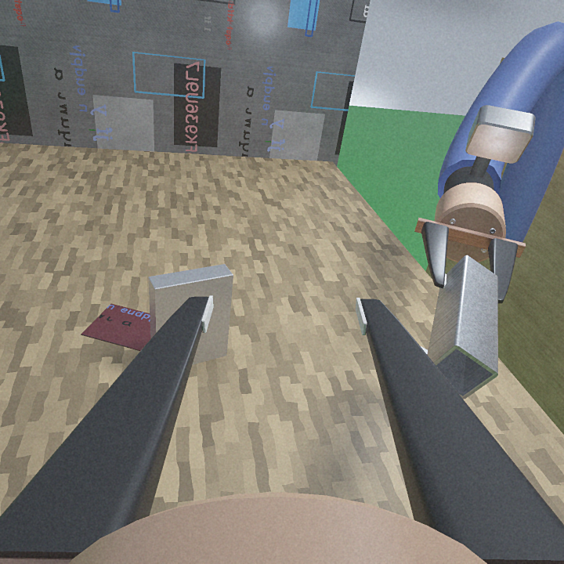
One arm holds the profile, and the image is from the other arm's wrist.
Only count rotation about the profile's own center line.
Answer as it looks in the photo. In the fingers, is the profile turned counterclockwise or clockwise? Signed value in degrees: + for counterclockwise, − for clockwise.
-21
